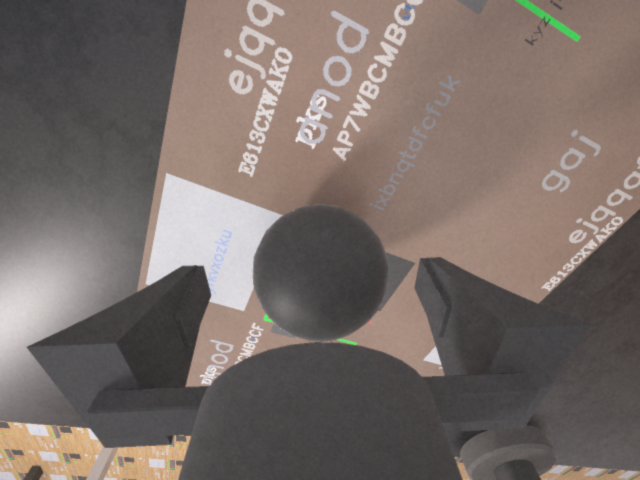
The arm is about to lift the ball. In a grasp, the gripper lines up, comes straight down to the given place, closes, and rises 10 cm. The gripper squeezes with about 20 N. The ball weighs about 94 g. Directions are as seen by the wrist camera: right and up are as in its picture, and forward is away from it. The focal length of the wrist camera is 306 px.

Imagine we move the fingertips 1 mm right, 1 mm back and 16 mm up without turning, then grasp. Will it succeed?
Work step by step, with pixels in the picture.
Open fingertips: (208, 242) and (418, 236)
Their height above the table: 48 mm
Way in: clear.
The fingers overlap it by 12 mm from their tips.
They meet a corner or a slope.
That's too steep for friction to hold.
Answer: No.
